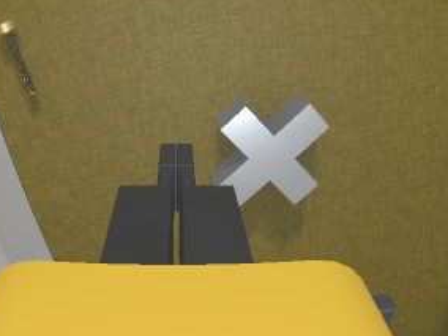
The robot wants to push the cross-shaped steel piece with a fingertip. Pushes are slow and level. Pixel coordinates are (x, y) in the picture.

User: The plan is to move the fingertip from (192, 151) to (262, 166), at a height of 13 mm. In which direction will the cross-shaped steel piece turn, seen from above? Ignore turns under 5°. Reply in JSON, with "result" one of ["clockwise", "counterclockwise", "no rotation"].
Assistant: {"result": "counterclockwise"}
